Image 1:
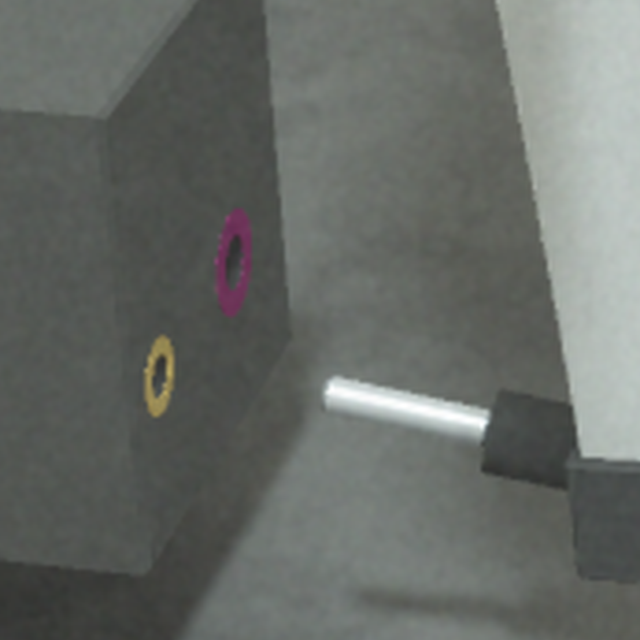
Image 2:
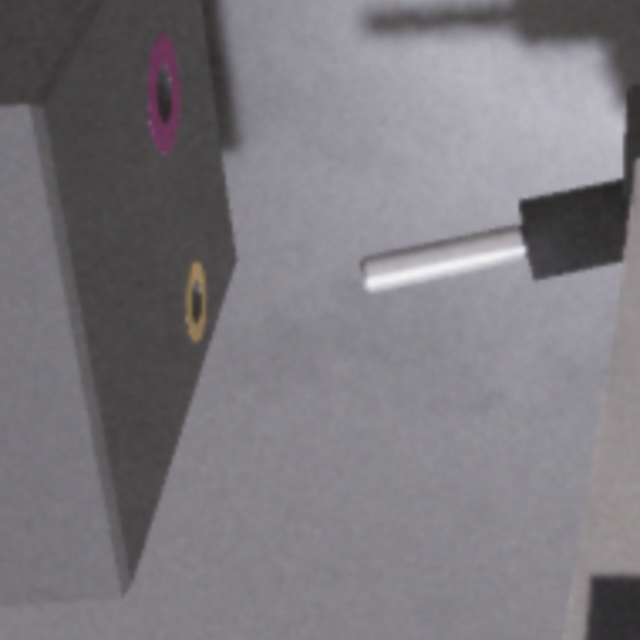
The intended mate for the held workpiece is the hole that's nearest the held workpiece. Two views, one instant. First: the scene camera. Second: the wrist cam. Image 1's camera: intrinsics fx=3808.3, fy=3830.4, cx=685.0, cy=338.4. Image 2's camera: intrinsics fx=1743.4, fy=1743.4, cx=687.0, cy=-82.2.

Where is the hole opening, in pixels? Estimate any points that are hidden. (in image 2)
(196, 302)
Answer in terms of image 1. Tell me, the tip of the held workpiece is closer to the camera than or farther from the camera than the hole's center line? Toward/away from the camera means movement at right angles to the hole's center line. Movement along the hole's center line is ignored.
farther
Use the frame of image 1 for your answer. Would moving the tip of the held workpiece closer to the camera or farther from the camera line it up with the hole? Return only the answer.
closer
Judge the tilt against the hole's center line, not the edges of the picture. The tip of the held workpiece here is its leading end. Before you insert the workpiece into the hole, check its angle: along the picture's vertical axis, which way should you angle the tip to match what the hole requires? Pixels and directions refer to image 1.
Down
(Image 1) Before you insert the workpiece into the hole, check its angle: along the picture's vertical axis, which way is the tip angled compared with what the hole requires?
Up
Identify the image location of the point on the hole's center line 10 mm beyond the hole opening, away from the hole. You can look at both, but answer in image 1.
(250, 384)
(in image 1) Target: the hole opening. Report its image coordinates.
(159, 376)
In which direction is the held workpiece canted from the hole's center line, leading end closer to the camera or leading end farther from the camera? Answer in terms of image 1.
closer
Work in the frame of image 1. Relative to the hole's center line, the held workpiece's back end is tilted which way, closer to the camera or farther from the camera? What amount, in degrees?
9° farther
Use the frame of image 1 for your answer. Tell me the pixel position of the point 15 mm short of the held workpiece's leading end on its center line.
(463, 424)
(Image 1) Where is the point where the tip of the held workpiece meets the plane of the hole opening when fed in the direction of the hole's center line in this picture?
(165, 378)
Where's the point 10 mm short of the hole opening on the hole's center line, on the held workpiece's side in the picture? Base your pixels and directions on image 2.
(290, 297)
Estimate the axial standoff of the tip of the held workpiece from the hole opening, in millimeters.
17.6
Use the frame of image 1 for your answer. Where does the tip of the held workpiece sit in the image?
(324, 394)
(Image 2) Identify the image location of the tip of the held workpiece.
(361, 275)
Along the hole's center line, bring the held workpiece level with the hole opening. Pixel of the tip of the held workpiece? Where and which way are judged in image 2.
(196, 284)
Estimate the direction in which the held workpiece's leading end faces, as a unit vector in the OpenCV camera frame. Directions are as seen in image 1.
[-0.98, -0.21, 0.04]
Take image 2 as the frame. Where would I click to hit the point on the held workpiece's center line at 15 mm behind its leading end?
(499, 246)
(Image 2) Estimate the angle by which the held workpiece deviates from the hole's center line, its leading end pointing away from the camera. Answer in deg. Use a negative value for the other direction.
-6
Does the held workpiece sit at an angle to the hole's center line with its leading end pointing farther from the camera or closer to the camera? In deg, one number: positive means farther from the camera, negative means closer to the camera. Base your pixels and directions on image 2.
-6
